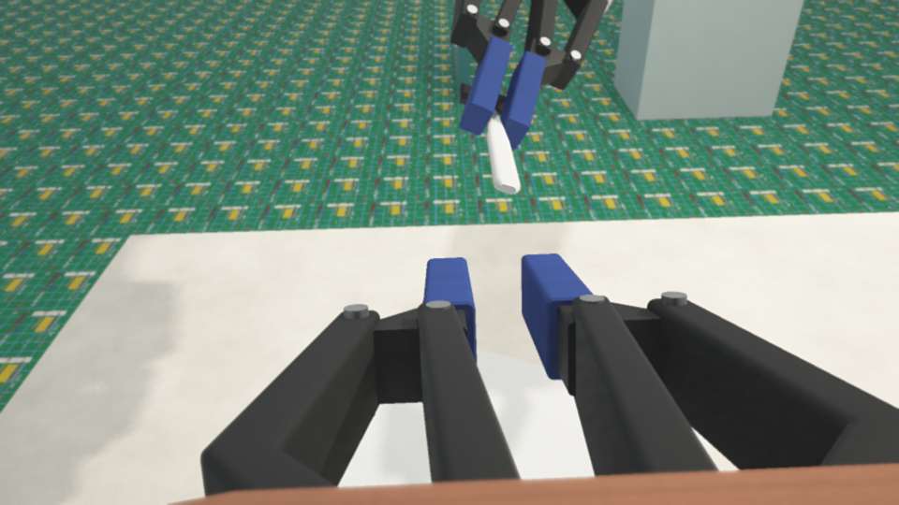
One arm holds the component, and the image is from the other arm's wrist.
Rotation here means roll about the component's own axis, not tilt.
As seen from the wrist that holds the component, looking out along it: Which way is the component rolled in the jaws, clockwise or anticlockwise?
clockwise
